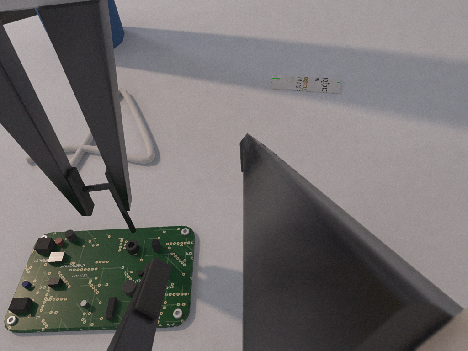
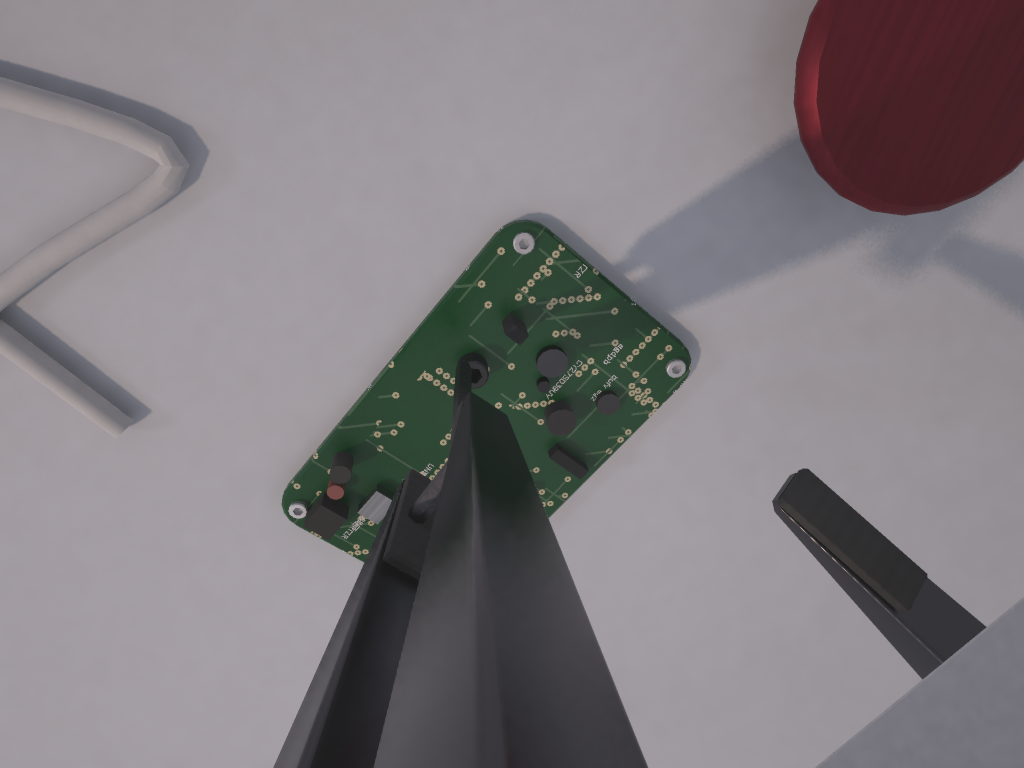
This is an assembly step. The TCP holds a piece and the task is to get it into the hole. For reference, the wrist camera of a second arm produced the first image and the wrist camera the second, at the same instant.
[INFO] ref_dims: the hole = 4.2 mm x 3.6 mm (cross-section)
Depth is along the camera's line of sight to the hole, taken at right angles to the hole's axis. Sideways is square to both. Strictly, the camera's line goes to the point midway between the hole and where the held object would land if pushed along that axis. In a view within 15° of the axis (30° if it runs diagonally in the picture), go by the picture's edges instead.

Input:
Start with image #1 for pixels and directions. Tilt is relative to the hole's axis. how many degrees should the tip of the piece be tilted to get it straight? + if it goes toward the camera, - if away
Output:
-3°
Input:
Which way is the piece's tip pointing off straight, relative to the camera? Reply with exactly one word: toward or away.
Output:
toward
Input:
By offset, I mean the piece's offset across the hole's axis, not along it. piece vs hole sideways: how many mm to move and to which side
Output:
4.7 mm, left
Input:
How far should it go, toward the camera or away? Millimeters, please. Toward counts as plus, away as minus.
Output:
+2.9 mm
